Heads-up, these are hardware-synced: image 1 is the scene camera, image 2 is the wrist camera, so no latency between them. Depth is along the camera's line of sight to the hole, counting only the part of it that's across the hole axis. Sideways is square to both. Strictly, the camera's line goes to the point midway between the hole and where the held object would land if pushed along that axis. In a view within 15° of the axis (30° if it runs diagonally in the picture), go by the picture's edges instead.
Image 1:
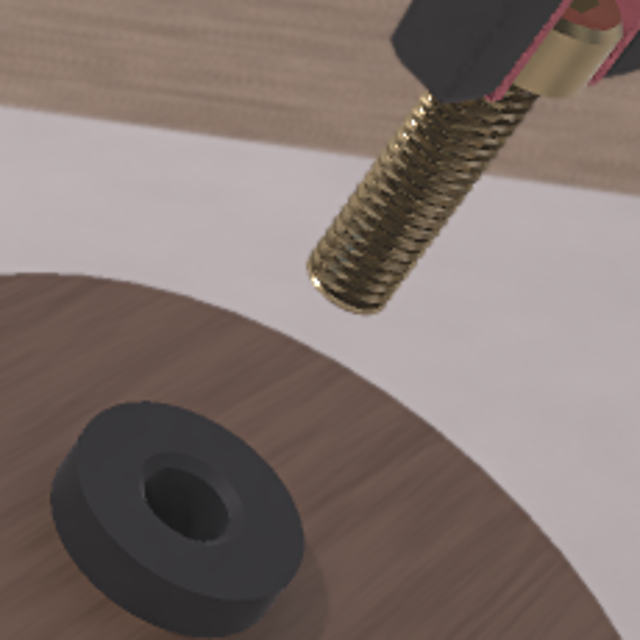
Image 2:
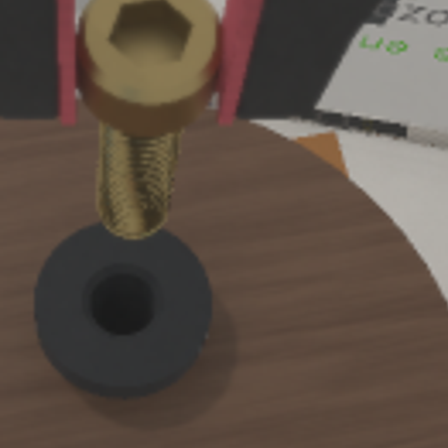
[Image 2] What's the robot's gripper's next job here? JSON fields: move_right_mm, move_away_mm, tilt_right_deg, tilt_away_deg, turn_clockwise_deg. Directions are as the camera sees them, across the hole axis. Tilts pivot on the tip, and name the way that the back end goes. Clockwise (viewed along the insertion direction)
{"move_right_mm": 0.0, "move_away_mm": 0.0, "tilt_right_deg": 0, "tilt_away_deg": 0, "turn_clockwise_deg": 0}
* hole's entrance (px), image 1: (192, 497)
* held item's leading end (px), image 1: (344, 284)
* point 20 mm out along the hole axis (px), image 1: (296, 352)
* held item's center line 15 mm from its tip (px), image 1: (436, 156)
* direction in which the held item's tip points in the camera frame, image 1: [-0.43, 0.69, 0.59]
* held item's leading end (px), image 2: (132, 207)
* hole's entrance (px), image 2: (123, 301)
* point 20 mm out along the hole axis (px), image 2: (129, 239)
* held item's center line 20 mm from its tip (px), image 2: (142, 113)
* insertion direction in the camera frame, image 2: [0.00, 0.30, 0.95]
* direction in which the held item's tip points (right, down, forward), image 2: [0.00, 0.30, 0.95]
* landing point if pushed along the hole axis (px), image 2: (123, 301)
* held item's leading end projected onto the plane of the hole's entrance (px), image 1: (192, 497)
